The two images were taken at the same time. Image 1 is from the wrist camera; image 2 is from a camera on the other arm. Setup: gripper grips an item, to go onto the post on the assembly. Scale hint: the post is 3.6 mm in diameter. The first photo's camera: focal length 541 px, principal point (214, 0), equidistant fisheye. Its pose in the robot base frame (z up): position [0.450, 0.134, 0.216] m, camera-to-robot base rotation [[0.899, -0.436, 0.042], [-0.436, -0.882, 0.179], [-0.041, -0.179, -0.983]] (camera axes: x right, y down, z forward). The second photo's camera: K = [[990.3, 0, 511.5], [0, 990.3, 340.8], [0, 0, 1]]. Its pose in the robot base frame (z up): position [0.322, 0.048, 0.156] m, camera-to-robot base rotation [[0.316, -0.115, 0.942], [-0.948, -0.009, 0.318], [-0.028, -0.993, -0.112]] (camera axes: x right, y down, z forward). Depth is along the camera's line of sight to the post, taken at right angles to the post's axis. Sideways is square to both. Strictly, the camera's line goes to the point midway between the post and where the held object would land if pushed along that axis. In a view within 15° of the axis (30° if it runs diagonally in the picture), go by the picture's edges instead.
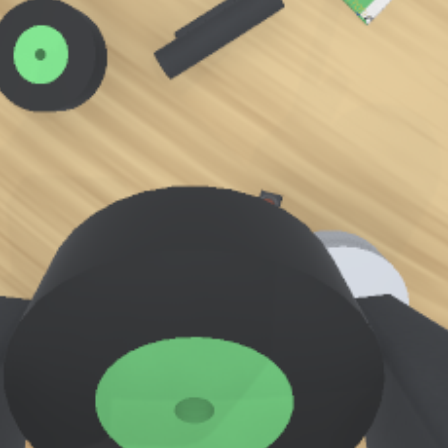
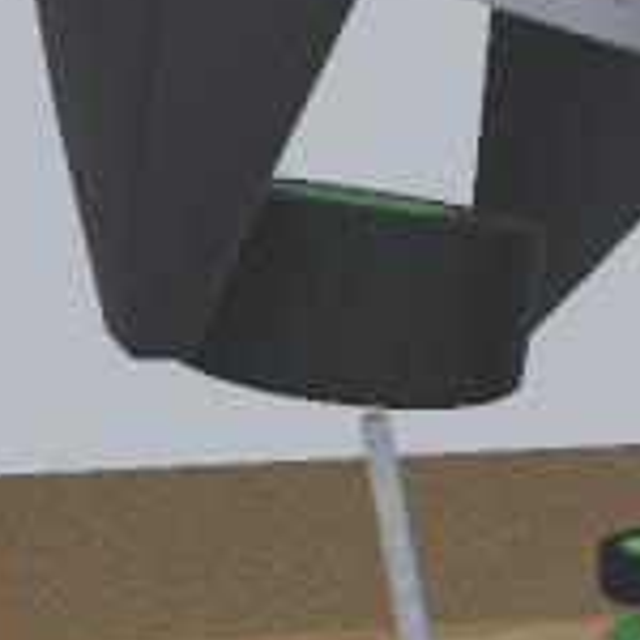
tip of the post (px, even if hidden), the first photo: (201, 328)
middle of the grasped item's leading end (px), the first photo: (193, 320)
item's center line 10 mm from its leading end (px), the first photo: (193, 361)
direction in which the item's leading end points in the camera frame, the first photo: [-0.04, 0.00, 1.00]
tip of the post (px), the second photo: (373, 414)
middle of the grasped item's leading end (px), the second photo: (345, 359)
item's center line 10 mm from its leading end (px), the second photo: (356, 279)
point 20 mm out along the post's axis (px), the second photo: (344, 251)
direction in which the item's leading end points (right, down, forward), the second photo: [-0.16, 0.97, 0.18]
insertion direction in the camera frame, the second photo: [0.15, 0.97, 0.18]
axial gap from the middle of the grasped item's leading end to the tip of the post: 6.8 mm
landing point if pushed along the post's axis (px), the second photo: (355, 412)
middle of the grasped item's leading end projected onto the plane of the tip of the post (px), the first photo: (202, 306)

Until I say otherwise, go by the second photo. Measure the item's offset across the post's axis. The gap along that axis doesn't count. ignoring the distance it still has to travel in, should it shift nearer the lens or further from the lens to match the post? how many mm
nearer the lens, 3.4 mm

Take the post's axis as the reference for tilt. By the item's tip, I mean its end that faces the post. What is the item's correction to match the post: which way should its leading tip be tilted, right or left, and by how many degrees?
Right, 17 degrees

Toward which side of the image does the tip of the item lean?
Left

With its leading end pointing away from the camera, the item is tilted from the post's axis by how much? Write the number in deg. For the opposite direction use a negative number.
3
